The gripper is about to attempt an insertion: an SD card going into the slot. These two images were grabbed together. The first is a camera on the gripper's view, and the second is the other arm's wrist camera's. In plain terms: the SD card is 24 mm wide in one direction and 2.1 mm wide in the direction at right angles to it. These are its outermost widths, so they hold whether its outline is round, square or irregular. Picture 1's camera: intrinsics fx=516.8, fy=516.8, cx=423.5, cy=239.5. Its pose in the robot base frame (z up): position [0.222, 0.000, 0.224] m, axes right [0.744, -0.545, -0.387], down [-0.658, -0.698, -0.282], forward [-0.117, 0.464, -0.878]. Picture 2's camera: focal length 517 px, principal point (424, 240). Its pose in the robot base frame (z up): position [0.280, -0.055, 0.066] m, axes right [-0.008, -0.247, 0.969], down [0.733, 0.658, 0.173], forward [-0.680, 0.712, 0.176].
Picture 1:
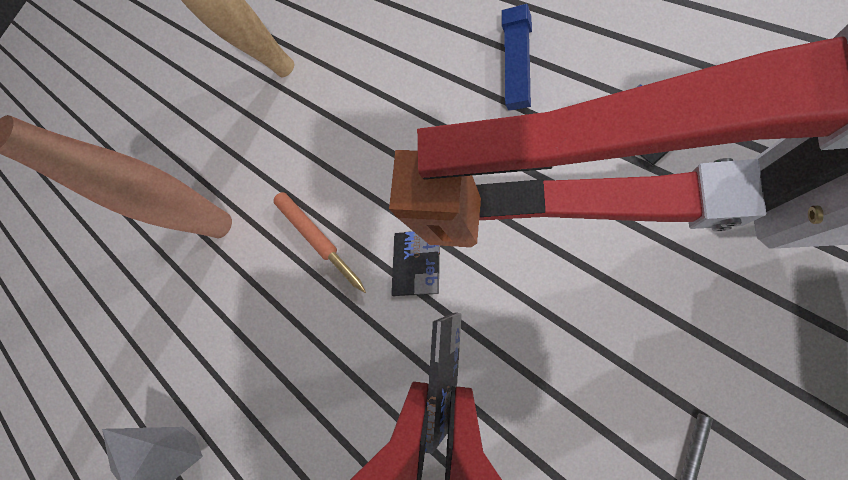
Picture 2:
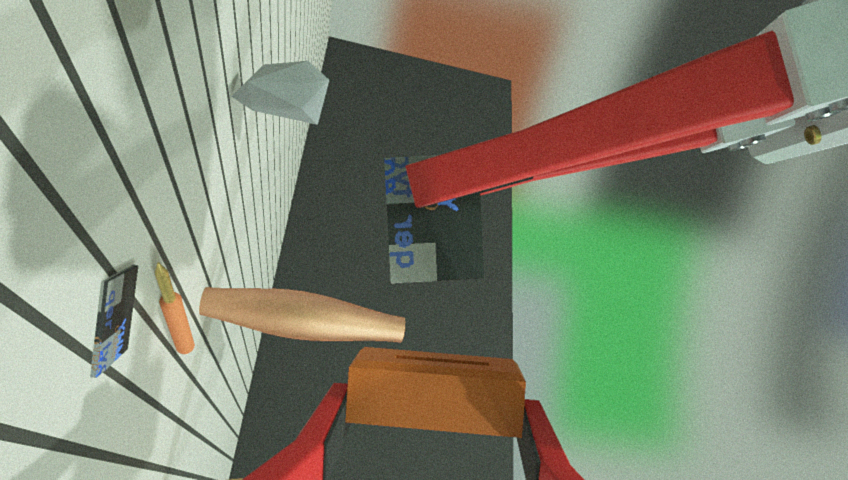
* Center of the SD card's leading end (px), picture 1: (448, 316)
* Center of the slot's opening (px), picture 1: (440, 234)
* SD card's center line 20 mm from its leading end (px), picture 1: (443, 392)
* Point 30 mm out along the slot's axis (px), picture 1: (430, 347)
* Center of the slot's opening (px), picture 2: (442, 360)
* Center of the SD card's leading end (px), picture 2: (437, 280)
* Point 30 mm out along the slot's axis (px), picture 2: (450, 248)
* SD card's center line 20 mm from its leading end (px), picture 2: (433, 203)
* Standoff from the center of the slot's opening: 2.17 cm
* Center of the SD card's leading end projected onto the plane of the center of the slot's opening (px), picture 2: (431, 363)
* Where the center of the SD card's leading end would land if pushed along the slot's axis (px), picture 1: (455, 236)
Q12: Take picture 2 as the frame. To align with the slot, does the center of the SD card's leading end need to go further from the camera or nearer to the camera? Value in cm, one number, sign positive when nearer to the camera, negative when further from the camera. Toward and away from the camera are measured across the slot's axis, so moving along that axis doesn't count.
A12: -0.36
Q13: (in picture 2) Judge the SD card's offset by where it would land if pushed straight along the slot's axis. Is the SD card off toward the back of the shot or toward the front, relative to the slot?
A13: Toward the front
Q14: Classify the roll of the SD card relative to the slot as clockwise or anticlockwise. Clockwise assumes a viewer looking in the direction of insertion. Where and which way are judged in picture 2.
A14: Anticlockwise
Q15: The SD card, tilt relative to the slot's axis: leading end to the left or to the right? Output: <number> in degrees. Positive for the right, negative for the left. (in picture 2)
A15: 7
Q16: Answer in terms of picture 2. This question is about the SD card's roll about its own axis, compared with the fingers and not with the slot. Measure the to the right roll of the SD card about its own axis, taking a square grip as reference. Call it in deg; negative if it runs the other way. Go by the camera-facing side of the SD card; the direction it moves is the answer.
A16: 13
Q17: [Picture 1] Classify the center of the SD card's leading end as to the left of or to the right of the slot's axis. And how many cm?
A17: 0.40 cm right
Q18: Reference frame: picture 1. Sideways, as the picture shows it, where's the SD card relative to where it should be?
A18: Too far right
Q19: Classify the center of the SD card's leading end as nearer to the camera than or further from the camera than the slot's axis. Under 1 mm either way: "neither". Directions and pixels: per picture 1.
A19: Further
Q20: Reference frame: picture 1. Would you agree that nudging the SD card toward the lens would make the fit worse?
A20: No
